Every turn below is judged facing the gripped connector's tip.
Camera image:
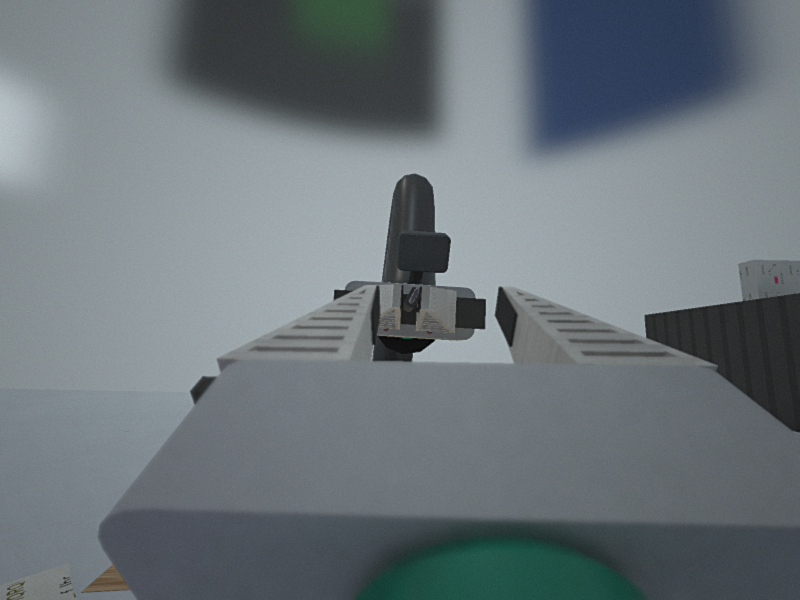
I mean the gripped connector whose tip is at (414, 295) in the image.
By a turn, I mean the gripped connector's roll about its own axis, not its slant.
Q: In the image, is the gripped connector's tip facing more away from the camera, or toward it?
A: Toward
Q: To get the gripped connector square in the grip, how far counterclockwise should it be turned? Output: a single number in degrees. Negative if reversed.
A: 24
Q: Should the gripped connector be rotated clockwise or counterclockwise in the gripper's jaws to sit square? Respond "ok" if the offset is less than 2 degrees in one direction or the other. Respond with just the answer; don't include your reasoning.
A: Counterclockwise
